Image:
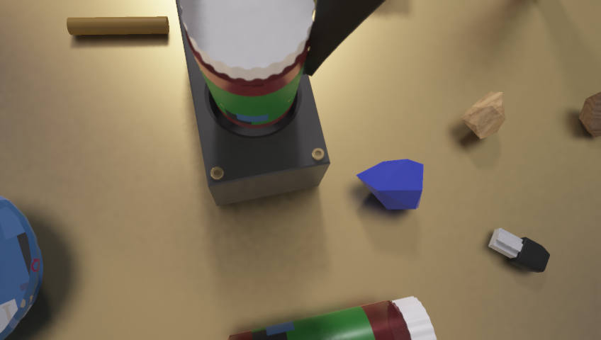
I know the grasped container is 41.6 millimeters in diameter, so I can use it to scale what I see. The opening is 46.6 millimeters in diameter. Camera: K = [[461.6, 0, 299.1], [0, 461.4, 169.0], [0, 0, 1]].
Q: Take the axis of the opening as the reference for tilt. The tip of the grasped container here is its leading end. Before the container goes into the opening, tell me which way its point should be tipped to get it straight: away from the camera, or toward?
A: Toward
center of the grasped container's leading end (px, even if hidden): [254, 88]
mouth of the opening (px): [253, 92]
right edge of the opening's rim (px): [298, 92]
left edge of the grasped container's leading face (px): [217, 89]
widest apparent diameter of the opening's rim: 90 px
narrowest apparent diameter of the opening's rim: 81 px
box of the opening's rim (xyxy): [208, 52, 297, 134]
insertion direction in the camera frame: [-0.08, 0.27, 0.96]
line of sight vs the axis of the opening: 25.1 degrees
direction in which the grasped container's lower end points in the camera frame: [-0.08, 0.08, 0.99]
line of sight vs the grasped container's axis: 14.3 degrees
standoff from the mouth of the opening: 5.3 mm
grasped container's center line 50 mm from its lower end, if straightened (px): [253, 34]
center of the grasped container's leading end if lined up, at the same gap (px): [253, 88]
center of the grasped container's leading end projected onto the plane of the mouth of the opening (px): [254, 93]
